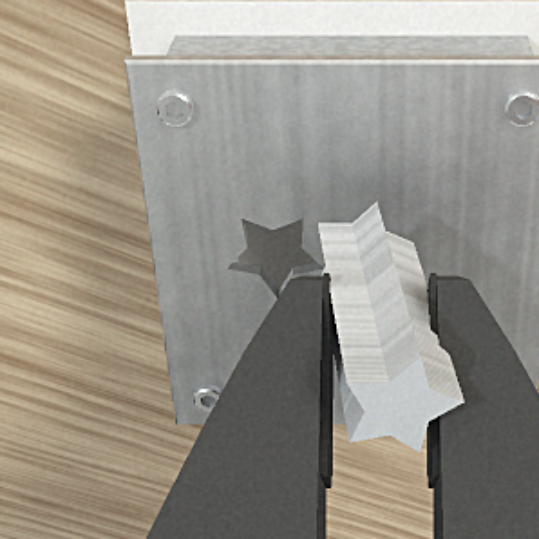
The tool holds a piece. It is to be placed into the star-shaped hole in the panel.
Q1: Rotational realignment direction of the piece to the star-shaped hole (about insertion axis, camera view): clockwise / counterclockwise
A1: clockwise
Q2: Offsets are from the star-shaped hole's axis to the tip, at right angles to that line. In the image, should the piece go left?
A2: Yes
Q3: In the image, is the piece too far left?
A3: No
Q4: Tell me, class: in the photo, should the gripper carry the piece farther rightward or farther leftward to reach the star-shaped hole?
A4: It should carry it farther leftward.
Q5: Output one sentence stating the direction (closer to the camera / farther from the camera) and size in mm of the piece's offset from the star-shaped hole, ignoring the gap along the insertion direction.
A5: The piece is 8.1 mm closer to the camera.
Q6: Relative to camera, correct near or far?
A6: Far
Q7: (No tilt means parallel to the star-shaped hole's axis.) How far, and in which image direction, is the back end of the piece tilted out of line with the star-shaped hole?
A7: 8° to the right
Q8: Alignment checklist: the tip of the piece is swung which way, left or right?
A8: left
